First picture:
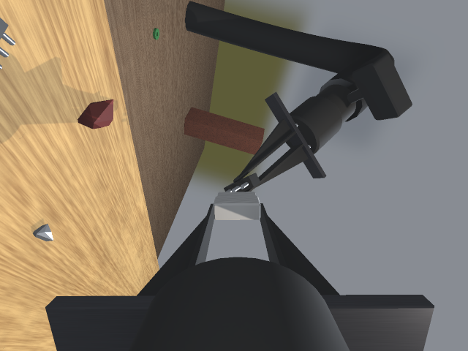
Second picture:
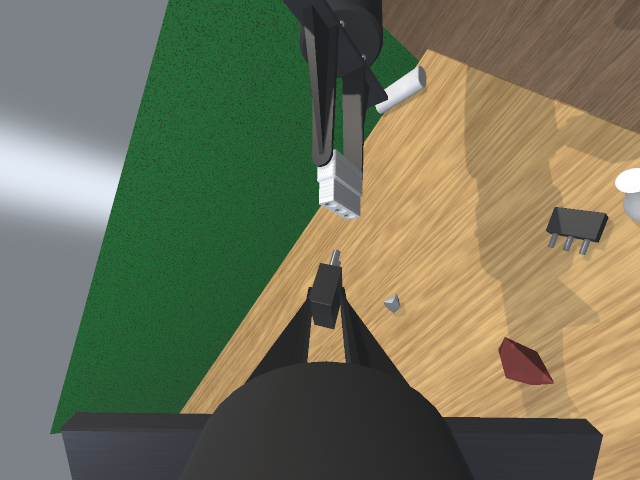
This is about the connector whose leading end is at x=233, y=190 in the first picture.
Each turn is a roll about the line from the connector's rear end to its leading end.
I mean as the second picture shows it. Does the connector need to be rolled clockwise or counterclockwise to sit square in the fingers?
clockwise
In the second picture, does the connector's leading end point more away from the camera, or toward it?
away
